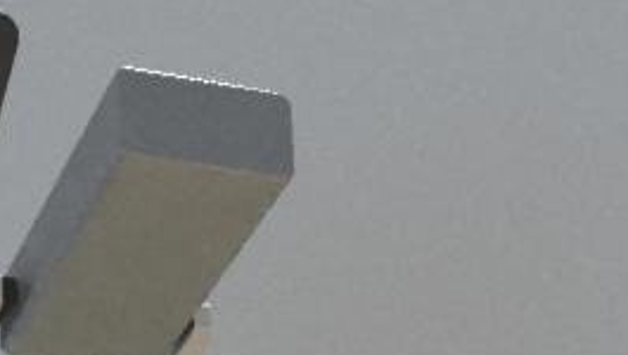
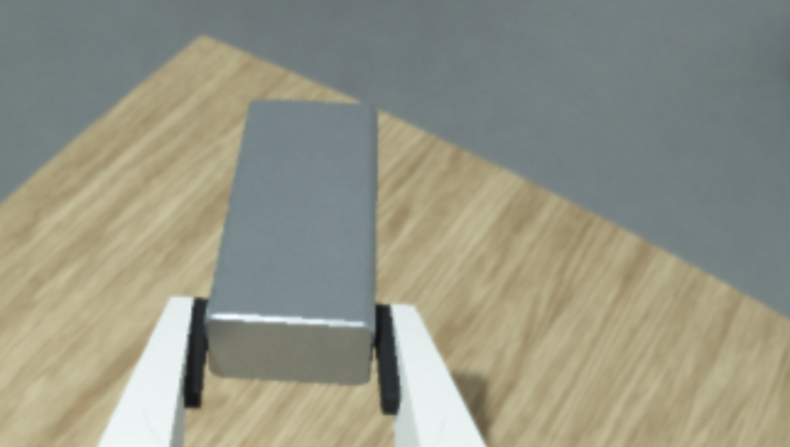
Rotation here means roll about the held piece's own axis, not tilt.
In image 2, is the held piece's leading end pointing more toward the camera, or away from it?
Away
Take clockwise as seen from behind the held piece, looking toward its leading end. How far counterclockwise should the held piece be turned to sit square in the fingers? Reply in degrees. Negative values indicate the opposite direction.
-2
